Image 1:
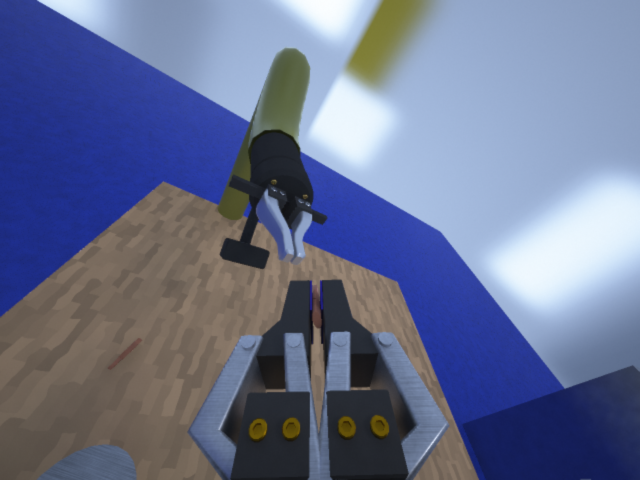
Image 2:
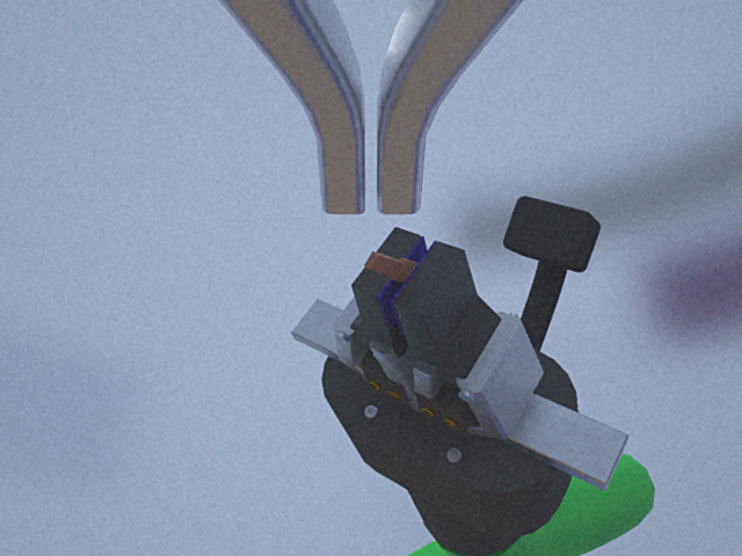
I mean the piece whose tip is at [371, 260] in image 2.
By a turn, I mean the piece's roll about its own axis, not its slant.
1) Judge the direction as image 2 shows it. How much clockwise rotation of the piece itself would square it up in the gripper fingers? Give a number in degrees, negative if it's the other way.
-13
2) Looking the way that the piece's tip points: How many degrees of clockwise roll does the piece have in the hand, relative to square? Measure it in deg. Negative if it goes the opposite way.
-13
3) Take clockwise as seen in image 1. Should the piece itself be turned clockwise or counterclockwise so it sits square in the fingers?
Clockwise
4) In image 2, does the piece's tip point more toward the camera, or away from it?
Toward
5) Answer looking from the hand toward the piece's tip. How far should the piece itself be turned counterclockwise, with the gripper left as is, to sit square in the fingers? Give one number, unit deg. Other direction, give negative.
-13
